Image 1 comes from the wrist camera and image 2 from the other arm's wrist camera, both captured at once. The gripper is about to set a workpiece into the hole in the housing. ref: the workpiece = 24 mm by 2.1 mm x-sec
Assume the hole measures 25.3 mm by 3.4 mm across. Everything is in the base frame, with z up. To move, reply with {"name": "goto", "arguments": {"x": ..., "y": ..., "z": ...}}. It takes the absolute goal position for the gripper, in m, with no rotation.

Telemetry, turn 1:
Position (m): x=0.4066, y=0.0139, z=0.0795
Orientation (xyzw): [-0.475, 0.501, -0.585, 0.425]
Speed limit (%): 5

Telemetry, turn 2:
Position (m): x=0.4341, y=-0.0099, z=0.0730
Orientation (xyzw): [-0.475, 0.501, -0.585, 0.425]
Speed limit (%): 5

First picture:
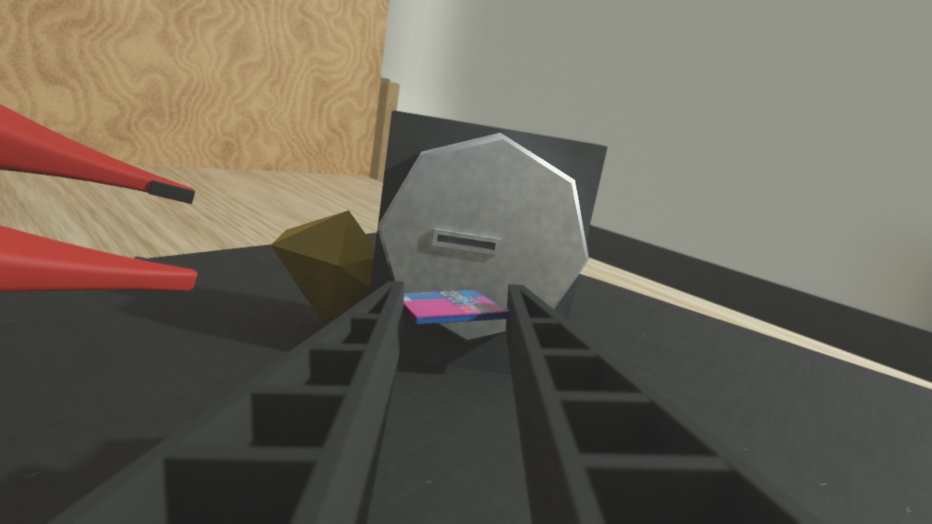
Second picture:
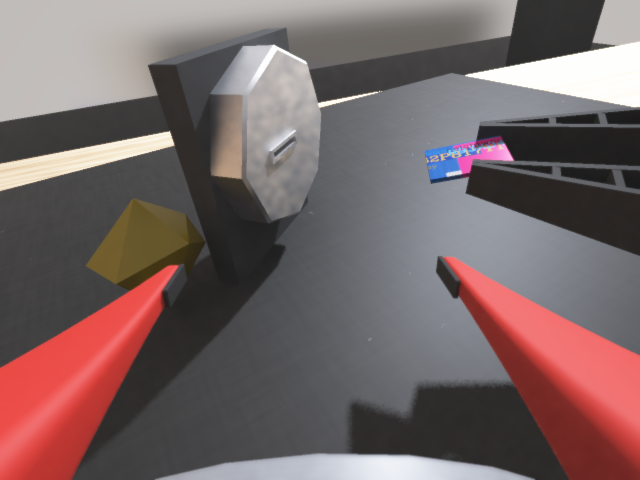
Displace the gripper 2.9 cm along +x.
{"name": "goto", "arguments": {"x": 0.4631, "y": -0.0099, "z": 0.0730}}
